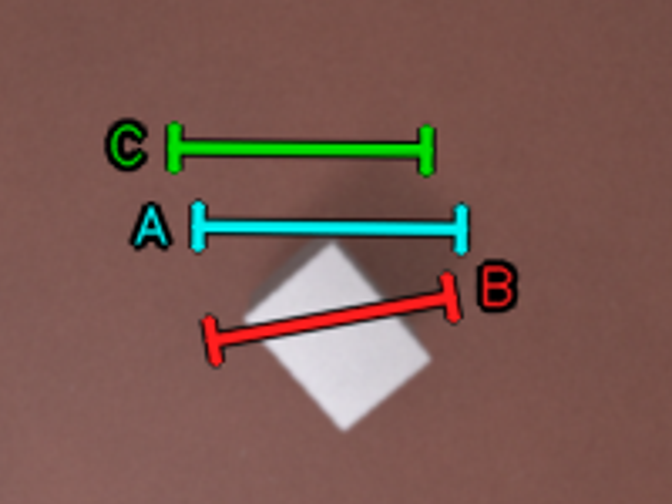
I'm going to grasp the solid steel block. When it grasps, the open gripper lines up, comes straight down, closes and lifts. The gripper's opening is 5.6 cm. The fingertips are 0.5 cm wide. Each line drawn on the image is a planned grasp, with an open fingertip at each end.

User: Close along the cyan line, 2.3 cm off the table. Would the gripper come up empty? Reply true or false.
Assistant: true
